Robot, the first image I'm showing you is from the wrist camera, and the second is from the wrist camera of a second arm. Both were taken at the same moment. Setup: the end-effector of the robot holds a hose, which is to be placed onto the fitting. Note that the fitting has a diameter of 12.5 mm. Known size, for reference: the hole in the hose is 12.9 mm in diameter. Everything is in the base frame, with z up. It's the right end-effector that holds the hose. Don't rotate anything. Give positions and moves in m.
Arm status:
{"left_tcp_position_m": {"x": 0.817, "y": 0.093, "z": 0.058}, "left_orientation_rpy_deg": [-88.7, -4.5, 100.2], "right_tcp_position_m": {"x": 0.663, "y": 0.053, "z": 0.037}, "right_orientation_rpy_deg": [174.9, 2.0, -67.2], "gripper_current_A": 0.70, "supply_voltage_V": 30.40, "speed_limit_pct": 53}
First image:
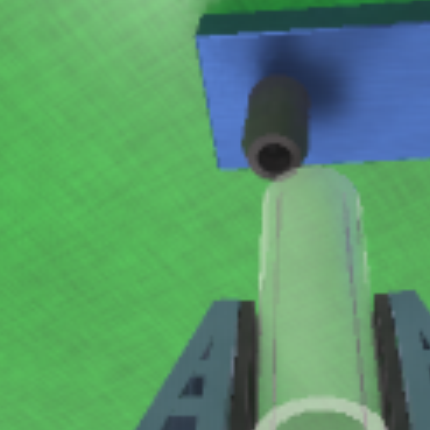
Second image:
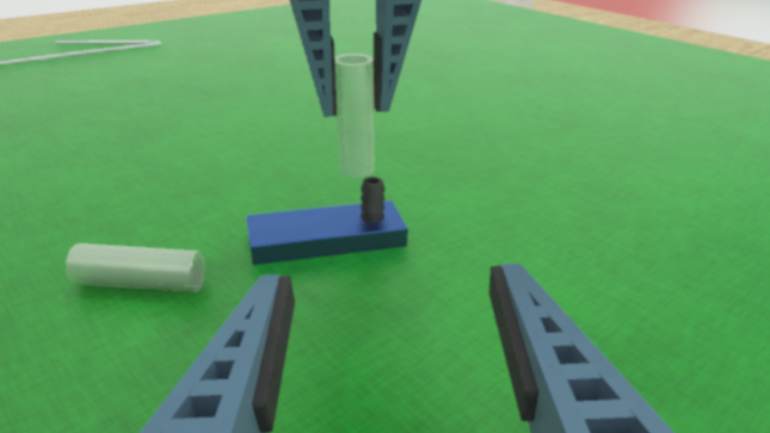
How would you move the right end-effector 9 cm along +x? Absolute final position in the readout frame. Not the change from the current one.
{"x": 0.753, "y": 0.053, "z": 0.037}
